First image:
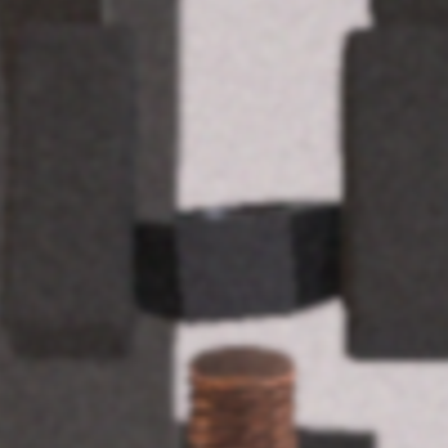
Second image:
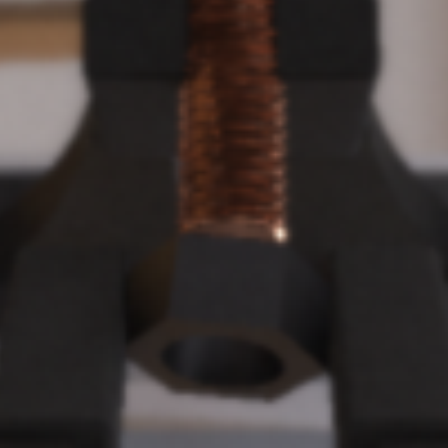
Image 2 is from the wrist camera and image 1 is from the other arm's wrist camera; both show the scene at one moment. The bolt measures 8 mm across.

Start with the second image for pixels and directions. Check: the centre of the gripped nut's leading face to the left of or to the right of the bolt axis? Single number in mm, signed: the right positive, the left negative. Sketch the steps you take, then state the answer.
Leading end at (232, 276), bolt at (231, 240)
Gap along the axis ≈ 3.3 mm
Pushed straight on, it lands at (232, 232)
Its miss has a component of 0.7 px to the right
Scale that way ≈ 13.72 px/mm
Offset = 0.7 / 13.72 = 0.1 mm
So: 0.1
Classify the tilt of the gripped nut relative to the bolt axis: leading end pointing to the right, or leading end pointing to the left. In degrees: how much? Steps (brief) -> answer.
Leading end at (232, 276)
10 mm back along its center line: (217, 404)
If it were straight, that would be at (232, 412)
The difference has a component of 14.2 px to the left
At about 14.37 px/mm, that's 14.2 / 14.37 = 1.0 mm
Its rear end leans asin(1.0 / 10) = 6° that way, so its leading end points to the right
So: Right, 6°
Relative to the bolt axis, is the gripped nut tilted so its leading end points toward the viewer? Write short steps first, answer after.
If it were straight, the gripped nut would be seen about 73° from end-on
It's seen about 63° from end-on
Its rear end leans 73 - 63 = 10° toward the viewer, so its leading end points away from the viewer
So: No
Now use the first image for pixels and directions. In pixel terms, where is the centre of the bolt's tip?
(241, 361)
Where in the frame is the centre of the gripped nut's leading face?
(242, 308)
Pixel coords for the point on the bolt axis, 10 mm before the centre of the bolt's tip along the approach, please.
(242, 220)
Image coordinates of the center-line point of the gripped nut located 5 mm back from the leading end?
(235, 236)
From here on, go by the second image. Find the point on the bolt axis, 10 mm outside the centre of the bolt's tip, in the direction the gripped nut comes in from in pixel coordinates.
(231, 372)
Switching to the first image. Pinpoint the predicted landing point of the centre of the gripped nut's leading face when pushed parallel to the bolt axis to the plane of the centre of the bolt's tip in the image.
(242, 353)
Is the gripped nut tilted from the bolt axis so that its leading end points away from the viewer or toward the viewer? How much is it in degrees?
Toward, 10°
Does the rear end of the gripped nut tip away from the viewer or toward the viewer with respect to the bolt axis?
Away
